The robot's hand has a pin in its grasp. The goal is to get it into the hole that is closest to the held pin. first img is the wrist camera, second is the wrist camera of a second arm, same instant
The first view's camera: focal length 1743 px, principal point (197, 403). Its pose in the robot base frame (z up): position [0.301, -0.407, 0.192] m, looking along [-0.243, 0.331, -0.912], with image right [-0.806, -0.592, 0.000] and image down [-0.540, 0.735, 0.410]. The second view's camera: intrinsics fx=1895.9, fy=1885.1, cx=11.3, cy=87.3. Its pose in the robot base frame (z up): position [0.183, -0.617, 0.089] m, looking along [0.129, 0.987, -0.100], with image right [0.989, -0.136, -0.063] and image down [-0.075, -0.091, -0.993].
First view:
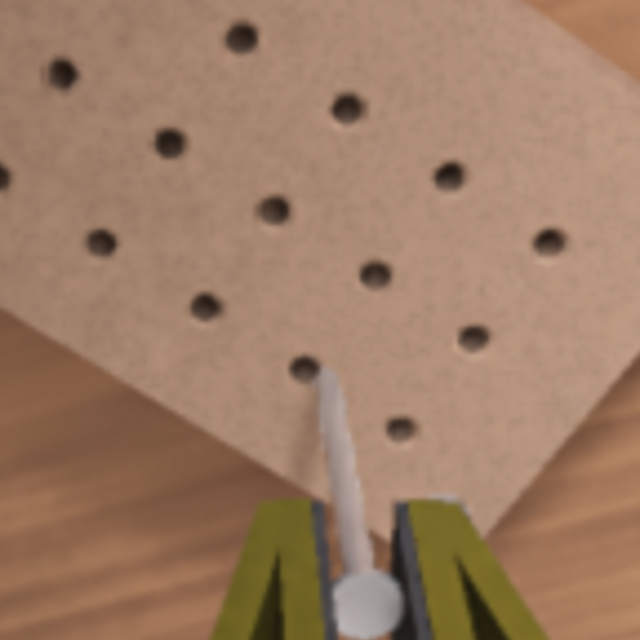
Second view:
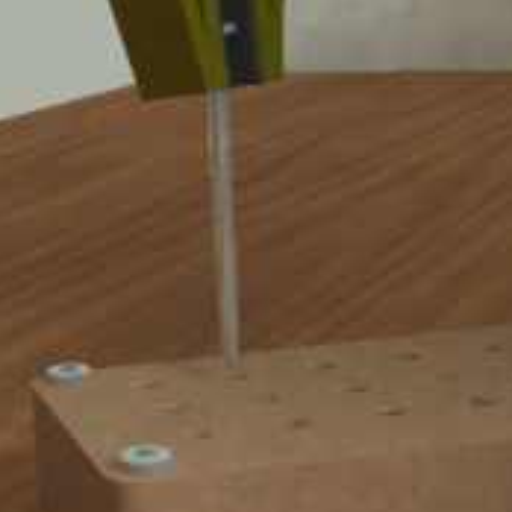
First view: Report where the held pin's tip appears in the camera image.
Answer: (324, 367)
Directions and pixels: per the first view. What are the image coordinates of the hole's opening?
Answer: (304, 372)
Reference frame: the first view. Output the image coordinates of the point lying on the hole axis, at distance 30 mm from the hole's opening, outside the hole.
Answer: (322, 498)
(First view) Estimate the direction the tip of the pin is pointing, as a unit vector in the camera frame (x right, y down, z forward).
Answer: [0.00, -0.41, 0.91]
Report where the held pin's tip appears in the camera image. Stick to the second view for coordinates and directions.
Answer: (231, 371)
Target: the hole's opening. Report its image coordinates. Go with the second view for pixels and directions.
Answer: (234, 375)
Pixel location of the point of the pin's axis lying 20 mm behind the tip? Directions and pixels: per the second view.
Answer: (224, 234)
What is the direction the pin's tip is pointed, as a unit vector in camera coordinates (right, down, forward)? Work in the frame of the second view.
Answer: [0.06, 0.99, 0.10]
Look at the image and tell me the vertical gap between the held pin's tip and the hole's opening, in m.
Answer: 0.001
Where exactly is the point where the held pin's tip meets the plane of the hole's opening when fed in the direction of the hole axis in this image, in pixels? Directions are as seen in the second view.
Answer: (231, 379)
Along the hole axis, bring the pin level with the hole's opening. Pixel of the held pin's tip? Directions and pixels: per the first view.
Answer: (323, 363)
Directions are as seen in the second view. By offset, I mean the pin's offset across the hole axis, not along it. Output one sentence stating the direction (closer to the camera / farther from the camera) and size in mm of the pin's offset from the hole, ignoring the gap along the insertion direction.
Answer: The pin is 2 mm closer to the camera.
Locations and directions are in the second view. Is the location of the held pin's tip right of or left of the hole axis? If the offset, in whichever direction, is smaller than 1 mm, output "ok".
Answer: ok
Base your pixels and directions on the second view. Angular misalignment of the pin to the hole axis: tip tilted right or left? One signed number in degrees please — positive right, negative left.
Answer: 0
